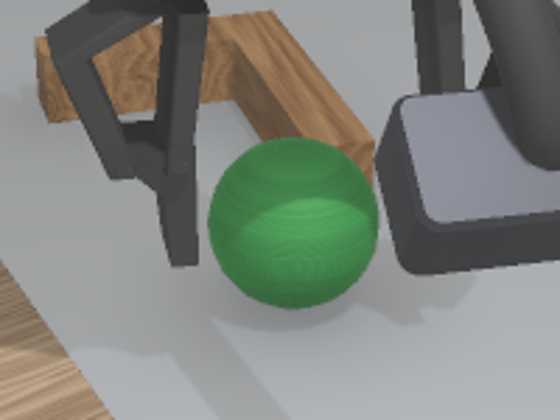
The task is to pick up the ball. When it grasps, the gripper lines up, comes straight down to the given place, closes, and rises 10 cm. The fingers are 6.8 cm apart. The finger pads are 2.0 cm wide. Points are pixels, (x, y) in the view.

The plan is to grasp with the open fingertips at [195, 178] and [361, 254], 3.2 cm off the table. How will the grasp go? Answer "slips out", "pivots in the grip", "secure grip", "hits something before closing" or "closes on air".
secure grip
